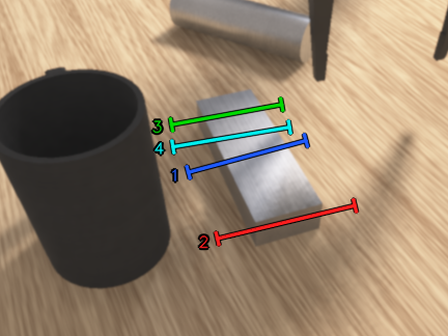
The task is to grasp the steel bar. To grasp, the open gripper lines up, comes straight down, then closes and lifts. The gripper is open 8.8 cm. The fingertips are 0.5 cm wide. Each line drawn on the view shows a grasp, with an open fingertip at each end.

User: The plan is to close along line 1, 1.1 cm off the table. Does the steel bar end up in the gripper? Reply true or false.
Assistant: true
